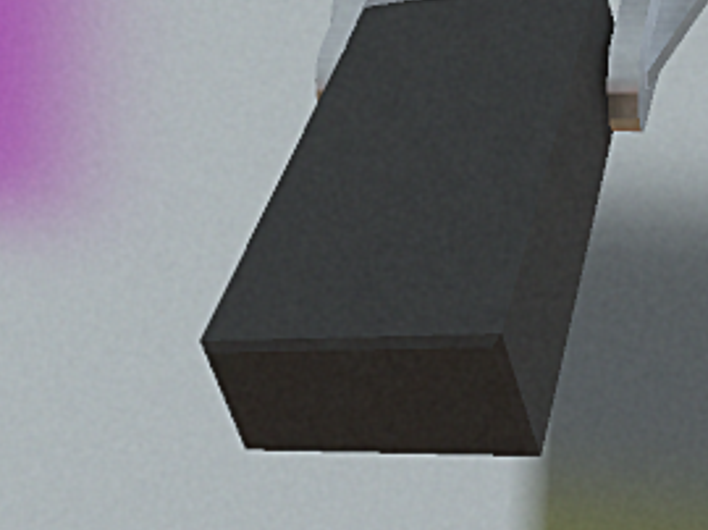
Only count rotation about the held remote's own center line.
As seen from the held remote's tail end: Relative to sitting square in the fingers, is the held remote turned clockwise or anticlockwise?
Clockwise
